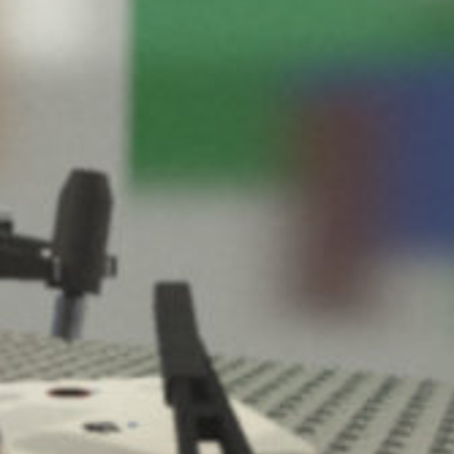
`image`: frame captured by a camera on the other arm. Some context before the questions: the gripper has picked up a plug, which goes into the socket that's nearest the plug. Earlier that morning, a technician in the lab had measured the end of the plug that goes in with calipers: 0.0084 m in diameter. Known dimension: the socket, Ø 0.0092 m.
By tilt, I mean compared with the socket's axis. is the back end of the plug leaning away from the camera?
yes
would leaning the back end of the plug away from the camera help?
no
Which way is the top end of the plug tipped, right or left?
It's tipped right.
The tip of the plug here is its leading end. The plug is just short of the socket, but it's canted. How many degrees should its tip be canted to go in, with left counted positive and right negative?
-8°
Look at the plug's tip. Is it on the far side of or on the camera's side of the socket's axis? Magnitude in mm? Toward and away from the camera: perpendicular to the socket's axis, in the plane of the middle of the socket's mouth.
Unclear from this view: somewhere between 4.0 mm to the camera's side and 9.0 mm to the far side. A closer look or another angle would help.
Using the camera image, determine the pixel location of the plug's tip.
(64, 343)
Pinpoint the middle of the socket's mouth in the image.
(69, 392)
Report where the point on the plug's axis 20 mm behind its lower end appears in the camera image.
(75, 269)
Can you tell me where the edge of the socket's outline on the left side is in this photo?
(52, 392)
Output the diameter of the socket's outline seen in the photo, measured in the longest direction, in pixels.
34
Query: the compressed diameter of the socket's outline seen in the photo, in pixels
8
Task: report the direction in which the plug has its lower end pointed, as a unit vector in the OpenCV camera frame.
[-0.15, 0.99, -0.04]
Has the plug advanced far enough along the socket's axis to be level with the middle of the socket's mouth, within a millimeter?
no
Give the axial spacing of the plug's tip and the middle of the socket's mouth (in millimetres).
12.9
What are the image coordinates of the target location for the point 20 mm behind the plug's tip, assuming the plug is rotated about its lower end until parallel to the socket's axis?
(65, 269)
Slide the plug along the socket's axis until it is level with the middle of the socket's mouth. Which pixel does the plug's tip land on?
(64, 390)
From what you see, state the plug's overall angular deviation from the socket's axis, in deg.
9
